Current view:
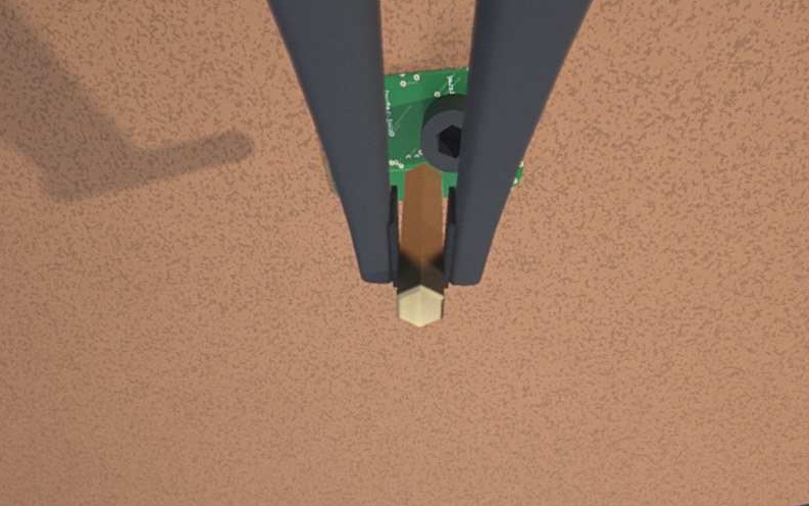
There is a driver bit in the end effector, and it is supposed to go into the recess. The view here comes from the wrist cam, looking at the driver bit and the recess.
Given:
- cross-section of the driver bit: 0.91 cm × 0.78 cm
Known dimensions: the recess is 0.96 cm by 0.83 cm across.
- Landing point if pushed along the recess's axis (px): [430, 120]
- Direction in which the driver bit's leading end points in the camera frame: [0.03, -0.63, 0.78]
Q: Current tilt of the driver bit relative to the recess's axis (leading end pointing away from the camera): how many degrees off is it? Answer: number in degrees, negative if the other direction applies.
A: 0.4
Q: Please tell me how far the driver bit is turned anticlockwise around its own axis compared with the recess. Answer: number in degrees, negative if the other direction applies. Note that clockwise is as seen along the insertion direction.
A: -7.6
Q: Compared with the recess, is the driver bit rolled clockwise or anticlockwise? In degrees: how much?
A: 7.6° clockwise
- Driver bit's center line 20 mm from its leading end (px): [422, 229]
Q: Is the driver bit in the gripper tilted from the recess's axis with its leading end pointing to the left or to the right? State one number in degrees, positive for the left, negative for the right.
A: 2.7
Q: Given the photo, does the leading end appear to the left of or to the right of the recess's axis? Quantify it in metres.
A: 0.0064 m left
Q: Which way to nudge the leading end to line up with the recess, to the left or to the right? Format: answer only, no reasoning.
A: Right
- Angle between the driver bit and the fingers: 64.5°
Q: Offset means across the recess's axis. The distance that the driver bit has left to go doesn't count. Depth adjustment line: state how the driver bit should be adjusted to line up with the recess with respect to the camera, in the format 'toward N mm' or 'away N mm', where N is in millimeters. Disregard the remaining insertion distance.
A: away 5.6 mm
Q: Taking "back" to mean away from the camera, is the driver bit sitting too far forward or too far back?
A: too far forward
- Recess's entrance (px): [453, 142]
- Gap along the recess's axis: 0.0323 m
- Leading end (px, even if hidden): [423, 180]
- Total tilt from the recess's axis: 2.7°
